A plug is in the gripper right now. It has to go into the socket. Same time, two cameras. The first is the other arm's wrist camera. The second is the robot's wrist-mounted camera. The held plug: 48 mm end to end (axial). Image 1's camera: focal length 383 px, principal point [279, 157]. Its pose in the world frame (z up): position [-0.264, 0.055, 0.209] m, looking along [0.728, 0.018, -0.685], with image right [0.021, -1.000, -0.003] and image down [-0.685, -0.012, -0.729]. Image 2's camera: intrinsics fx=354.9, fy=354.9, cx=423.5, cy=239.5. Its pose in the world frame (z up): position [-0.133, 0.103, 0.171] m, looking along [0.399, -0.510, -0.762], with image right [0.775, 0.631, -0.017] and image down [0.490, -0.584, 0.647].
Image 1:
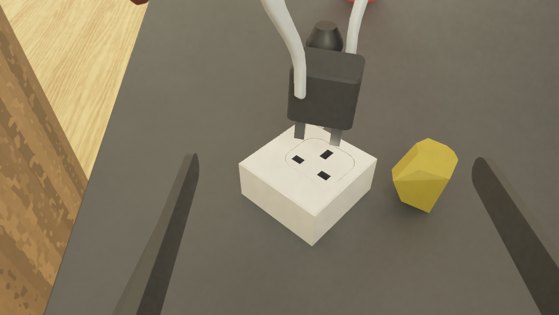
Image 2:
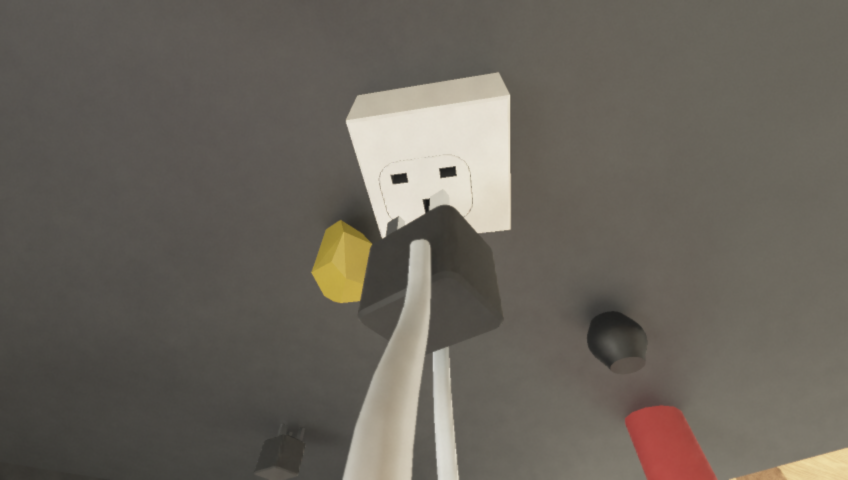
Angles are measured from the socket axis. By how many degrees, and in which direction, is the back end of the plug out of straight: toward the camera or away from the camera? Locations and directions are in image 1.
1.8°, away from the camera

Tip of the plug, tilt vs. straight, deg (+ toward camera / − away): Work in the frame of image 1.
1.8°

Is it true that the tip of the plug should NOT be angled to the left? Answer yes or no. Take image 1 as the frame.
yes

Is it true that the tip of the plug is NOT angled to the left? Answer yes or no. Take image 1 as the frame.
no

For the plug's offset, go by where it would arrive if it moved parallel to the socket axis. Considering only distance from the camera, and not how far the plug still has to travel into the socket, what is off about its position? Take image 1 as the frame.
It is too far from the camera

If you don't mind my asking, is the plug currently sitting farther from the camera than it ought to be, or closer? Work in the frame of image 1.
farther

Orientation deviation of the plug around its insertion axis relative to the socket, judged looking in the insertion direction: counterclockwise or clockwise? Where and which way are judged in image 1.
counterclockwise

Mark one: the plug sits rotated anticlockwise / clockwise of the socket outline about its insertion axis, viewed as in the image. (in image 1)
anticlockwise
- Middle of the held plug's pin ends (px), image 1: [319, 131]
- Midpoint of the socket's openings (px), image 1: [319, 160]
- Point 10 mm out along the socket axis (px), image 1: [320, 148]
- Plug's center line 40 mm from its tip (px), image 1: [327, 75]
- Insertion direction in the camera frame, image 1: [0.00, 0.73, 0.68]
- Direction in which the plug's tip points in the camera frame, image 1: [-0.04, 0.75, 0.67]
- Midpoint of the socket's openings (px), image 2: [426, 193]
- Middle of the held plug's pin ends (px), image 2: [431, 223]
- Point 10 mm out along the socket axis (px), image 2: [426, 205]
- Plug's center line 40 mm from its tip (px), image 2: [430, 301]
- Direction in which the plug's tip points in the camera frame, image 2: [0.02, -0.68, 0.73]
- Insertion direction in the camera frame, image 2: [0.02, -0.65, 0.76]
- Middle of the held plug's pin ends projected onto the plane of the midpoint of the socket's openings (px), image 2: [431, 192]
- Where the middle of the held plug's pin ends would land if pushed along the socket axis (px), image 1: [317, 158]
